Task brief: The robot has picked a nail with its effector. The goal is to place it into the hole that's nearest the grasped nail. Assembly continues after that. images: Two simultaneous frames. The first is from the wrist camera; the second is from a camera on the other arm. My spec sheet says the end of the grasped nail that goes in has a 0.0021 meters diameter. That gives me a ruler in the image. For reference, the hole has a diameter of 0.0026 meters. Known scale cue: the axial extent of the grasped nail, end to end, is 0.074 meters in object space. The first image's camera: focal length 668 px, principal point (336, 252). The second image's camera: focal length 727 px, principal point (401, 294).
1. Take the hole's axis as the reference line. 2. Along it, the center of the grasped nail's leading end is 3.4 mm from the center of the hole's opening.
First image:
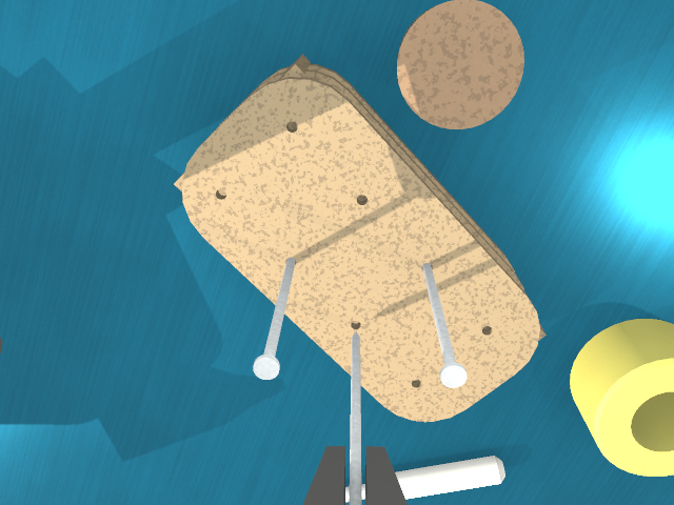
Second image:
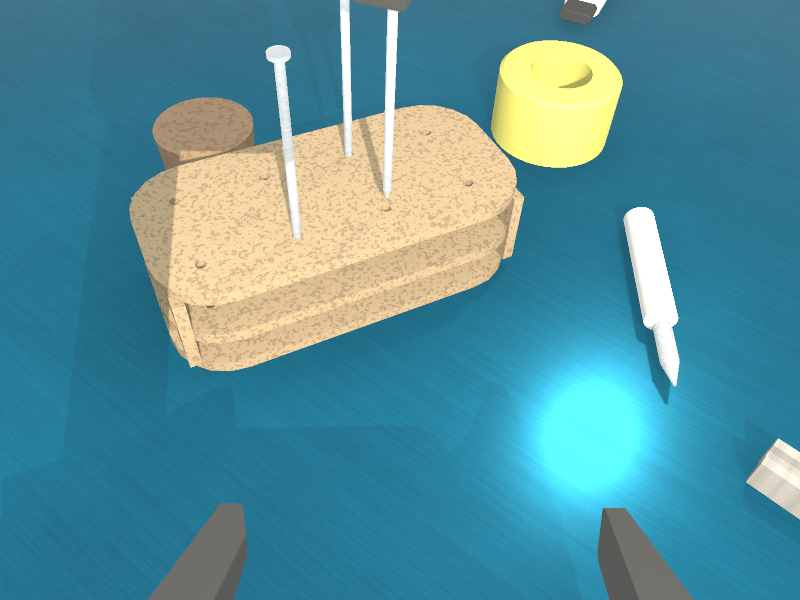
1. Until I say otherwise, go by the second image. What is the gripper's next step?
It's lined up and straight, so guide it straight in.
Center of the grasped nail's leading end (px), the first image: (355, 331)
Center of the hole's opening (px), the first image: (355, 325)
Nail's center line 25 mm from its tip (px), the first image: (355, 389)
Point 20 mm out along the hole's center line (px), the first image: (355, 367)
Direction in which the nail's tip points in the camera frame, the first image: [0.03, -0.38, 0.92]
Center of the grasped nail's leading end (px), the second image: (386, 198)
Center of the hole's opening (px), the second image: (385, 208)
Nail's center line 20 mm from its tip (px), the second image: (388, 131)
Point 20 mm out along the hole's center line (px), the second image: (387, 143)
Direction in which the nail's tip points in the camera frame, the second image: [-0.04, 0.65, 0.76]
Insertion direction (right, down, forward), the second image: [-0.03, 0.65, 0.75]
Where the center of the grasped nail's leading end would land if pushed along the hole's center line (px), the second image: (386, 208)
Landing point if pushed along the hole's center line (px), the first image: (355, 325)
